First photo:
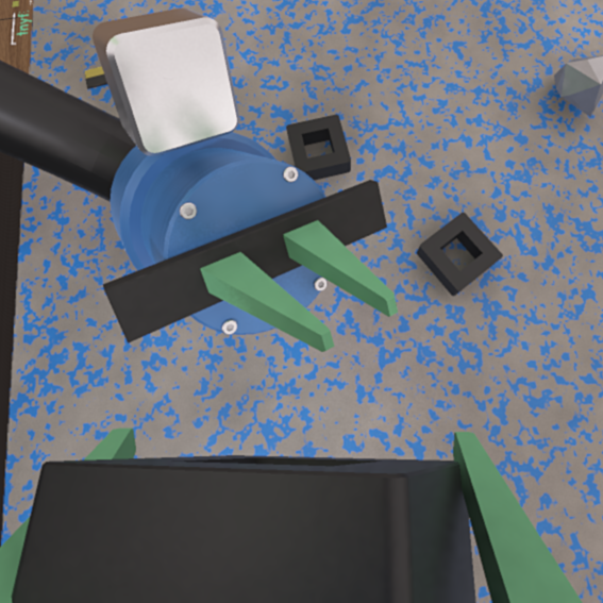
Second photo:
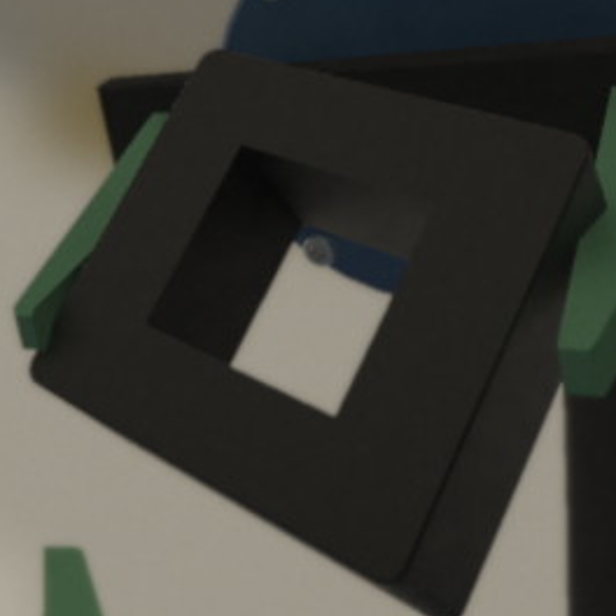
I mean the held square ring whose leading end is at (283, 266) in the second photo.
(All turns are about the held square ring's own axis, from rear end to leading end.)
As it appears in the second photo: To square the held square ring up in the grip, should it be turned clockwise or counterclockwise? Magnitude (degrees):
counterclockwise, 20 deg
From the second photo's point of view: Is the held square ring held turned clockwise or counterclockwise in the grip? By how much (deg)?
clockwise, 20 deg
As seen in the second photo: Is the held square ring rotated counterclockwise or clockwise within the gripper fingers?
clockwise
